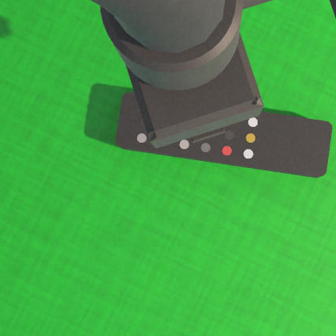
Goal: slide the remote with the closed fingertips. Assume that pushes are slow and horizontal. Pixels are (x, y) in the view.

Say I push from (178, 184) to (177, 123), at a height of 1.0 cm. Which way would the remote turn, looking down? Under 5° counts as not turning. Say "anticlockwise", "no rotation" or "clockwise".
clockwise
